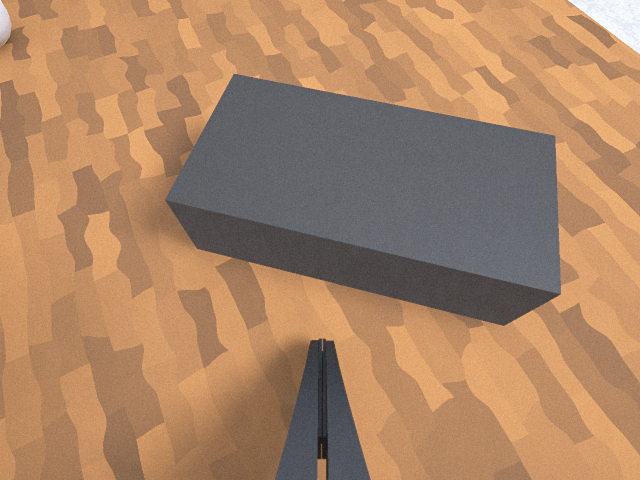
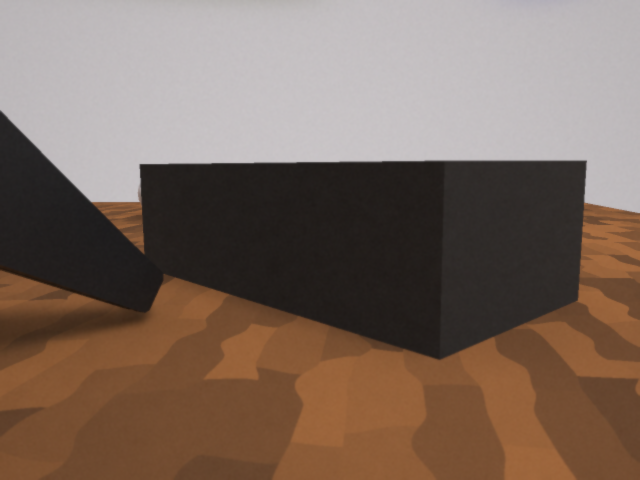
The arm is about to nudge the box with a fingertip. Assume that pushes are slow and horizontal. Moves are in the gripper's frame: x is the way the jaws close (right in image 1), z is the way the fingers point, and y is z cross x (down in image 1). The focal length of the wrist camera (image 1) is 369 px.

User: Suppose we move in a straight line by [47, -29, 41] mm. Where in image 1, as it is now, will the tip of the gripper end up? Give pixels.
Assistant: [442, 218]

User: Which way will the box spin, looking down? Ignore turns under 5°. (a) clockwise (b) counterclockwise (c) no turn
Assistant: b
